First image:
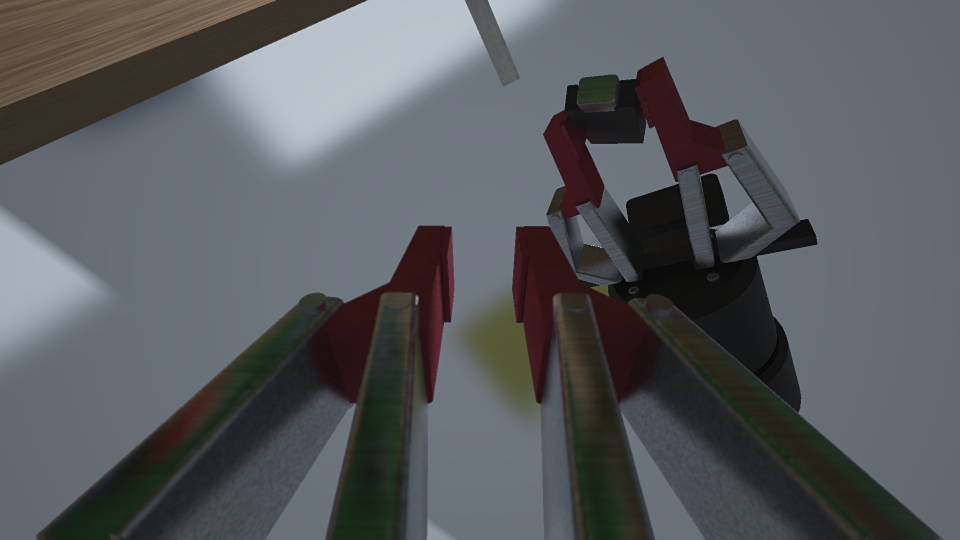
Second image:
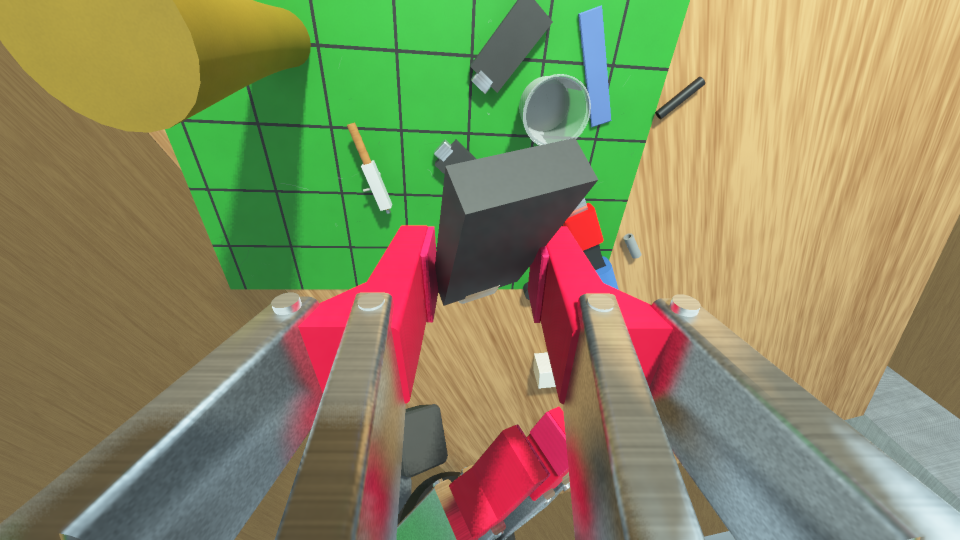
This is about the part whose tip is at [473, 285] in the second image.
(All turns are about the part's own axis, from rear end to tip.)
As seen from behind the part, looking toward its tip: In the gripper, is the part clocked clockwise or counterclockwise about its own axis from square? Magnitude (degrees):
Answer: counterclockwise, 22 degrees

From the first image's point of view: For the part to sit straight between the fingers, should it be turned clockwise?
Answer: no

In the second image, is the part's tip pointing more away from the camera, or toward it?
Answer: away

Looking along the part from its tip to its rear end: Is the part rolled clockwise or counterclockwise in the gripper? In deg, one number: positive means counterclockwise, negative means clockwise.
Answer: -22

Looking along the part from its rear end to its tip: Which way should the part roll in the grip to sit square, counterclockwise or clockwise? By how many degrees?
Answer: clockwise, 22 degrees
